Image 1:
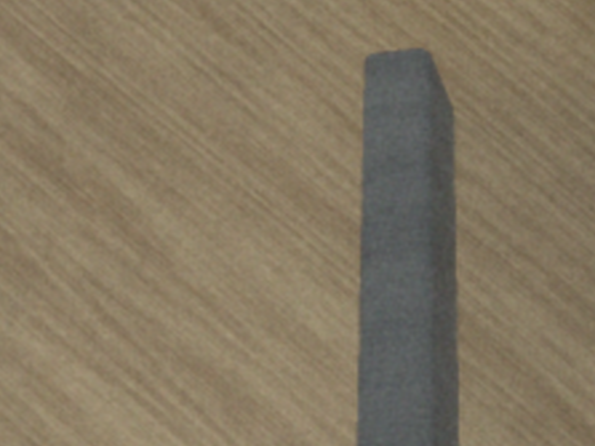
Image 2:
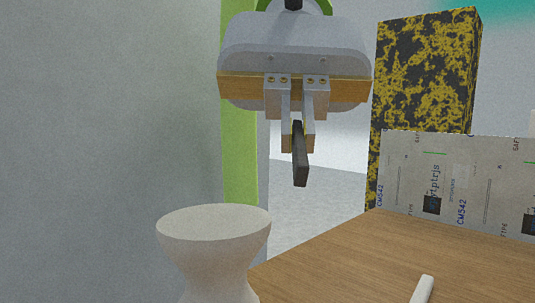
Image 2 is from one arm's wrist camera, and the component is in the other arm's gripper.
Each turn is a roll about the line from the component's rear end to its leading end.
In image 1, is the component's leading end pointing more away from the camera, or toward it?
Away
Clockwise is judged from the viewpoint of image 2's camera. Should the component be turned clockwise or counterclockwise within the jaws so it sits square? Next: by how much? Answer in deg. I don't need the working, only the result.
Counterclockwise, 8°
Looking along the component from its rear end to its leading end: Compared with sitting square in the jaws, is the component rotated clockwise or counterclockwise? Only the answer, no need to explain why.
Counterclockwise
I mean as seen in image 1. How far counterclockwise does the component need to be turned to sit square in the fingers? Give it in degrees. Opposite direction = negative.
-8
